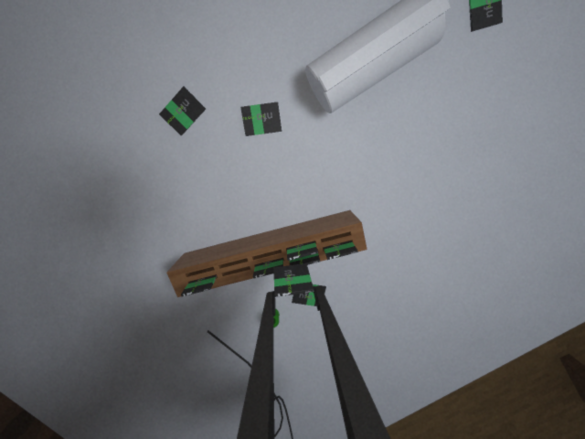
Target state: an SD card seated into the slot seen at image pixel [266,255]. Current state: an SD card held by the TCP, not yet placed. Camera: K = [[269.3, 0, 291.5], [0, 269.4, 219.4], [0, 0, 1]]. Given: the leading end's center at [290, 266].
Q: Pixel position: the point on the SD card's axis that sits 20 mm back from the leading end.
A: [292, 282]
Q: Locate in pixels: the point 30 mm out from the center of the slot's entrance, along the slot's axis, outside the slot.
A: [264, 271]
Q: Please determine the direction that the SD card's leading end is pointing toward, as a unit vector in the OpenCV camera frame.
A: [-0.08, -0.34, 0.94]
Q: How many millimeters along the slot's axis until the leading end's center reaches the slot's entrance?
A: 31.2 mm
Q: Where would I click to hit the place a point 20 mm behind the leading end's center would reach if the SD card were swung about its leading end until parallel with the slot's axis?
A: [290, 280]
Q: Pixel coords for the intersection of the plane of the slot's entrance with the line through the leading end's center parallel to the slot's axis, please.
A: [289, 249]
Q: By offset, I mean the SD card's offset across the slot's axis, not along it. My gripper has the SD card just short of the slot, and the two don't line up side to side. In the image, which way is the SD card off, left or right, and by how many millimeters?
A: Right, 18.5 mm
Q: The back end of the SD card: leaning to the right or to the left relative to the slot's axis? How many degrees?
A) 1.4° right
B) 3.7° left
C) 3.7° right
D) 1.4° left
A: C
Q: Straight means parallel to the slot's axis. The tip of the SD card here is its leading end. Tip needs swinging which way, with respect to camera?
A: Away from the camera.
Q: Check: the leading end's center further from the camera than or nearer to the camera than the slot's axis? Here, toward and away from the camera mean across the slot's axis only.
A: nearer
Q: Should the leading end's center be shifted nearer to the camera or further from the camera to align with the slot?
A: further
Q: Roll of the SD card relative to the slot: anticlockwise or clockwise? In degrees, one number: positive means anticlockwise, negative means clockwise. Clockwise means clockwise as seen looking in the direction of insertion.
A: -9.0
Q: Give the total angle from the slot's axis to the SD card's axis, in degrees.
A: 5.2
